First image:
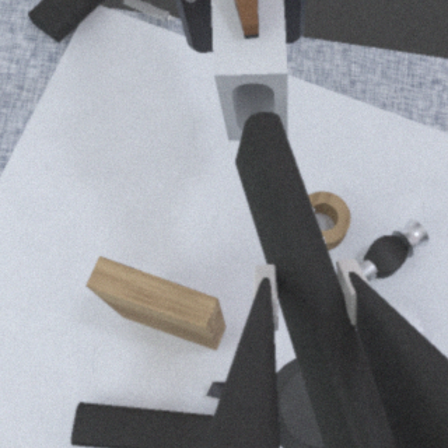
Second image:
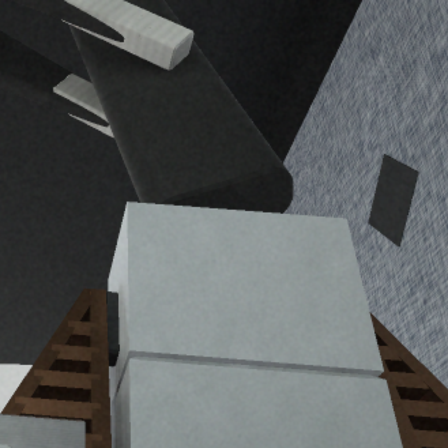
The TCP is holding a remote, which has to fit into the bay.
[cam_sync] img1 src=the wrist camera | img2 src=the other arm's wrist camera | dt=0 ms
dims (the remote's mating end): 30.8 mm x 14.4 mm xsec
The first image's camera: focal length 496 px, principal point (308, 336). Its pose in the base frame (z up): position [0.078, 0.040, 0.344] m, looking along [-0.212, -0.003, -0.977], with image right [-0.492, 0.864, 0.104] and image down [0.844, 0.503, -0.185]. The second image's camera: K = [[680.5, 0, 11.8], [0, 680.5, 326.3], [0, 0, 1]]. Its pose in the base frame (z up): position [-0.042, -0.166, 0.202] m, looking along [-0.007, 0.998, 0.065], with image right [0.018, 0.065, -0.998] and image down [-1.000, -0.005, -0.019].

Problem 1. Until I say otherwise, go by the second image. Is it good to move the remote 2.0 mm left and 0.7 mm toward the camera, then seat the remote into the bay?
Not yet. Tilt the remote's tail end 13° right and 10° toward the camera, pivoting on its tip. Twist it 18° counterclockwise, as seen from its tail end. Then make that move, and guide it straight in.
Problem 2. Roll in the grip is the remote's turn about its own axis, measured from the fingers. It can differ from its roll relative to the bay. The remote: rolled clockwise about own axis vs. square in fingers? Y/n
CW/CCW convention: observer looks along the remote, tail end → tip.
Yes
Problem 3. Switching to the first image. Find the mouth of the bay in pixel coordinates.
(255, 110)
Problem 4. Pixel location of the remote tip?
(256, 140)
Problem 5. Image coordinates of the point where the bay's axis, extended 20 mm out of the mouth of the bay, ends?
(257, 158)
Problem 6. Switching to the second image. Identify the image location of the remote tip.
(223, 211)
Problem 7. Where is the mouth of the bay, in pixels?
(217, 252)
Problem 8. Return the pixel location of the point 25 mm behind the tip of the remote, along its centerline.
(190, 152)
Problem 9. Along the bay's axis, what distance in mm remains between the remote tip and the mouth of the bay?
11.5 mm
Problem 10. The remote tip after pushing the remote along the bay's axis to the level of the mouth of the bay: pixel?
(228, 253)
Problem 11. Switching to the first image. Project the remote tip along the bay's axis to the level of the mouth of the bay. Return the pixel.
(255, 113)
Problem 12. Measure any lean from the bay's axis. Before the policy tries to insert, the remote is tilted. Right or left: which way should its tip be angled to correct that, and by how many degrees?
Right, 13 degrees
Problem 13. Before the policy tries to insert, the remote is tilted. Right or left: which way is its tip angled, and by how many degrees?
Left, 13 degrees
